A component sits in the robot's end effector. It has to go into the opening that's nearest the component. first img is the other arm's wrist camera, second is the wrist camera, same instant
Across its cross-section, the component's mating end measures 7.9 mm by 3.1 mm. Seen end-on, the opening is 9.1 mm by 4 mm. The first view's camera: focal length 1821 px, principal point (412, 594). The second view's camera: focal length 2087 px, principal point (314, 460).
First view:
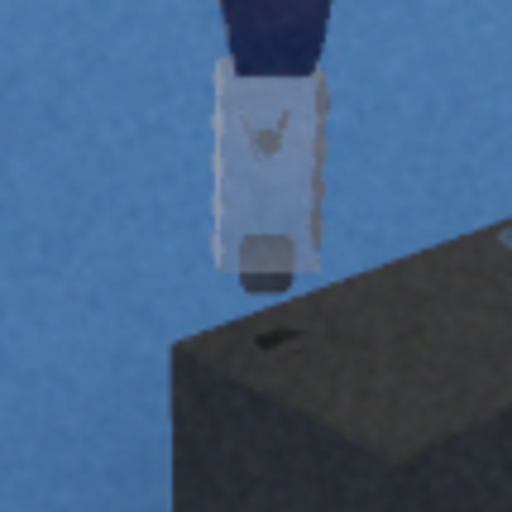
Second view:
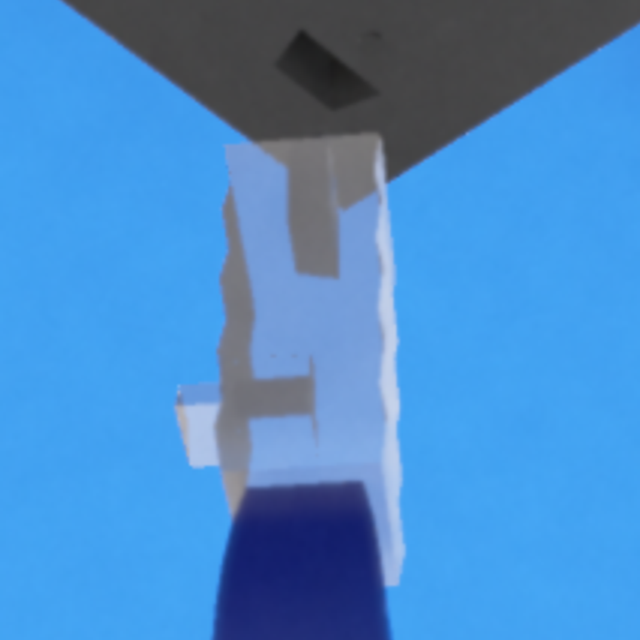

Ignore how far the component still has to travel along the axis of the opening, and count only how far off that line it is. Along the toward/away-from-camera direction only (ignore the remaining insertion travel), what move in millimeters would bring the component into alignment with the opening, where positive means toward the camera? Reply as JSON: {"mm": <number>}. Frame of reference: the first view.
{"mm": 0.8}
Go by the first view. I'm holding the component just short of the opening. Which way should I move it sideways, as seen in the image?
Right.
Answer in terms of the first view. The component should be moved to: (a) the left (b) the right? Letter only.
b
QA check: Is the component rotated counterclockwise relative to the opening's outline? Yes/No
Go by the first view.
No
